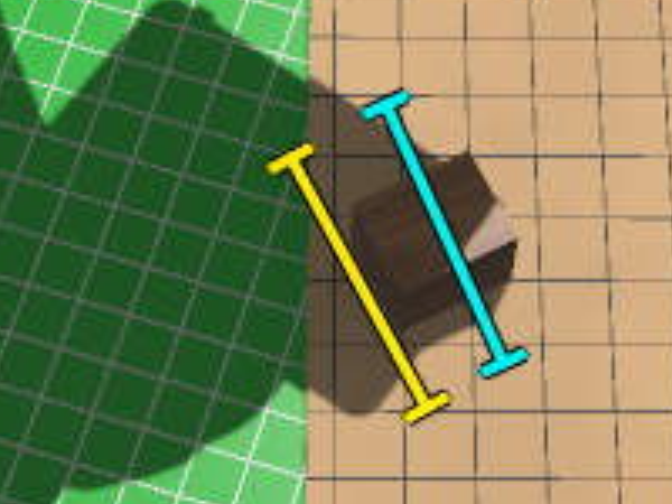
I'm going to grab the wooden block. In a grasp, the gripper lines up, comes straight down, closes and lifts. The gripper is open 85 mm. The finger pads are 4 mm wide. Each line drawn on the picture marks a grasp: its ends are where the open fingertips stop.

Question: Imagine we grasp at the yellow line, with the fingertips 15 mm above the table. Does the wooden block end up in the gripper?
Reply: No.
